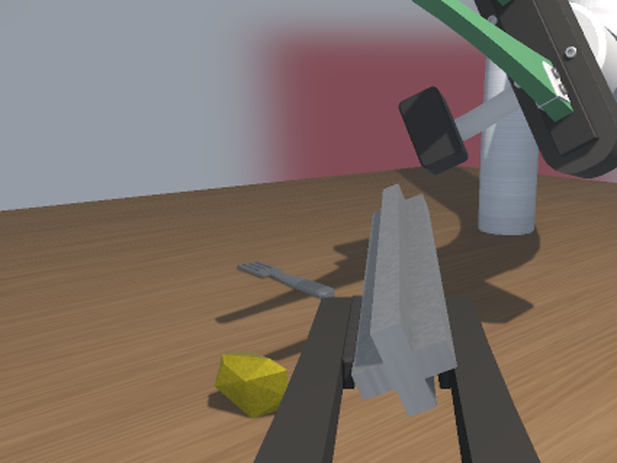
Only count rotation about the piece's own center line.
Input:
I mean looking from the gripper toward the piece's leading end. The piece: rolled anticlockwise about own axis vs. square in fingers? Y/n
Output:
yes
